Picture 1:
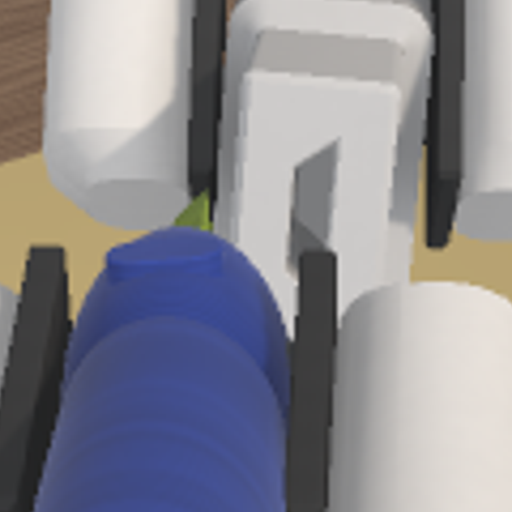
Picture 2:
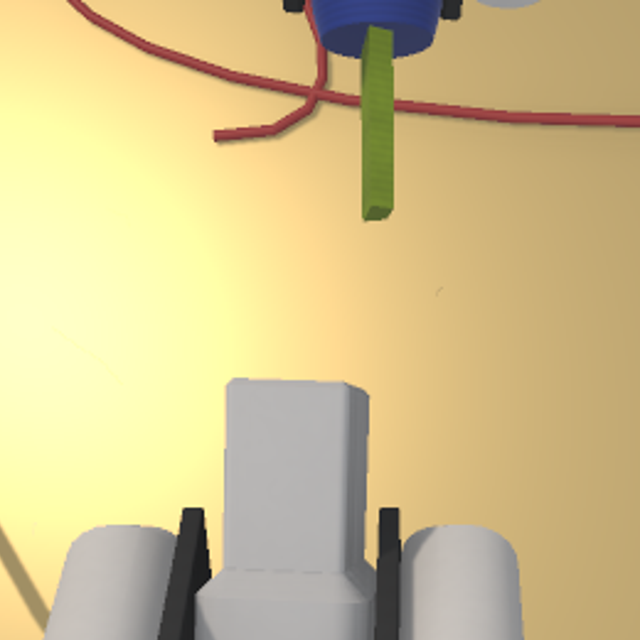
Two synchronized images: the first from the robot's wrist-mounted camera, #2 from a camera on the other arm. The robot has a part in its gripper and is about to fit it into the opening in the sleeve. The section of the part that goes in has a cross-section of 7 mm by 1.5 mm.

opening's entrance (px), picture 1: (309, 222)
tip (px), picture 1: (197, 268)
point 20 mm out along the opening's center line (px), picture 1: (288, 351)
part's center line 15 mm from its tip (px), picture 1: (182, 378)
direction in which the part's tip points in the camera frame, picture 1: [-0.01, -0.33, 0.95]
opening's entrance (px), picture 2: (302, 383)
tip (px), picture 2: (378, 214)
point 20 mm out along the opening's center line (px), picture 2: (311, 42)
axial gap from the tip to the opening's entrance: 10.2 mm
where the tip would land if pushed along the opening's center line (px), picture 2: (372, 386)
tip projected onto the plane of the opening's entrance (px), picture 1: (215, 209)
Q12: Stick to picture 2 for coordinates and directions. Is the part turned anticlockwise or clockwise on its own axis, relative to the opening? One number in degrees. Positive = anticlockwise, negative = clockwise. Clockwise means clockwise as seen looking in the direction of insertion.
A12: +9
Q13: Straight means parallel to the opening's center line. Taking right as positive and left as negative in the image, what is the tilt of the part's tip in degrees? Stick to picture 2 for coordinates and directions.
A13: 2°
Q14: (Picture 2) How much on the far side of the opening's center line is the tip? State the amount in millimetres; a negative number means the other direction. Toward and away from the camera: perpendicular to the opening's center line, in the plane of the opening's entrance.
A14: -0.7
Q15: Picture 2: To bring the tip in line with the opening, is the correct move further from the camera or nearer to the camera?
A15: further
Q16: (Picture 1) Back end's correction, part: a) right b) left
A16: b
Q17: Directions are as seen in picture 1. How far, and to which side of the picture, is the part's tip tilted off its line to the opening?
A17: 2° to the left
